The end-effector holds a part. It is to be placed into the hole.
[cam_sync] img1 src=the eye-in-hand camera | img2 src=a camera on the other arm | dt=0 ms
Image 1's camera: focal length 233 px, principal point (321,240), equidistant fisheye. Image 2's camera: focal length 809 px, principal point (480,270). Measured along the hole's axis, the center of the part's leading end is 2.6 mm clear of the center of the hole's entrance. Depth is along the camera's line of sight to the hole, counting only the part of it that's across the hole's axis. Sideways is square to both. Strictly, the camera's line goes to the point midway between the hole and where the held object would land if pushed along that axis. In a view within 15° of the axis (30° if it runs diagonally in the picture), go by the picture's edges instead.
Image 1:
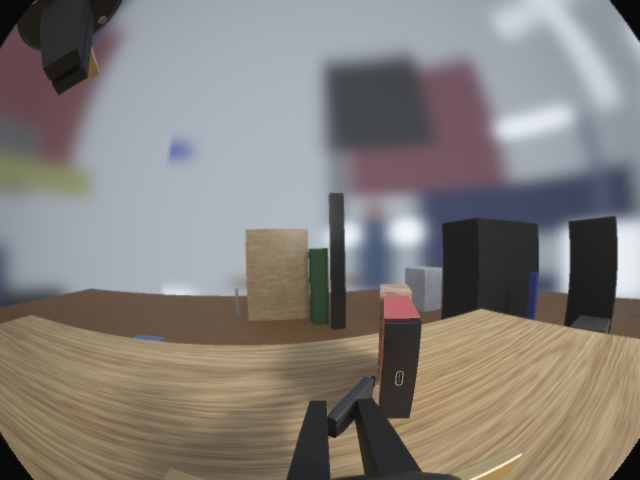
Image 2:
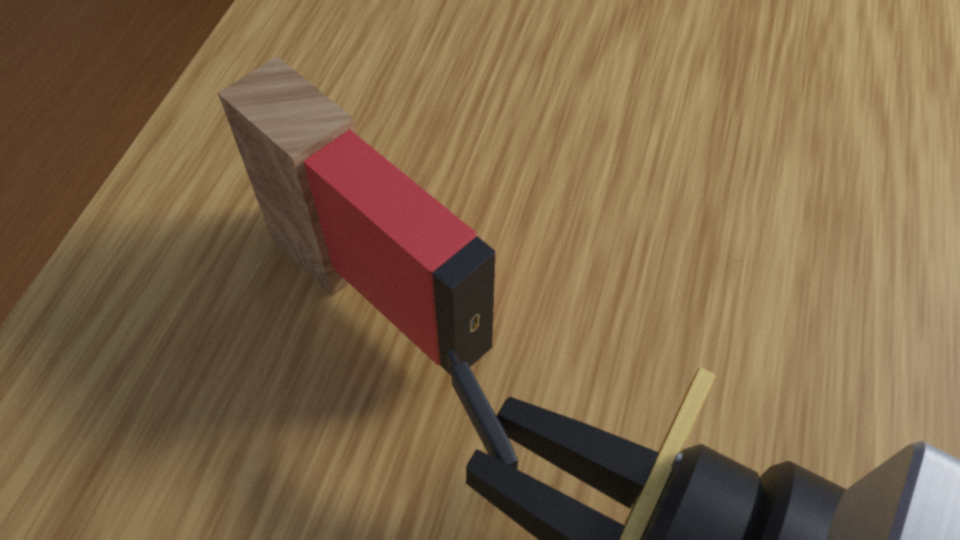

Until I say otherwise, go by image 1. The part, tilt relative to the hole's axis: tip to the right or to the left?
Right
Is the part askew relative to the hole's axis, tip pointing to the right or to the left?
Right
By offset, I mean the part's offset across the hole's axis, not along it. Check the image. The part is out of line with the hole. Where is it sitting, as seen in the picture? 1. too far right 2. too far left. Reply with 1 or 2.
2
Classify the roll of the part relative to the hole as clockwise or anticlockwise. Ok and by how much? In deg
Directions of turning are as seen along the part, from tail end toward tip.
1 degree clockwise
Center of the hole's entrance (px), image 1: (399,378)
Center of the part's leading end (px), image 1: (373,381)
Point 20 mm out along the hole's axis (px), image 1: (400,398)
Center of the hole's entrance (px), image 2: (474,323)
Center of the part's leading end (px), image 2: (449,355)
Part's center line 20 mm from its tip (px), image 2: (475,404)
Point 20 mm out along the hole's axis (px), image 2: (516,360)
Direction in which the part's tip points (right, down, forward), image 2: [-0.44, -0.74, 0.50]
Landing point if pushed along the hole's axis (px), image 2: (444,350)
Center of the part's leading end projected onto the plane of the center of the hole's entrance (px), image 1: (373,379)
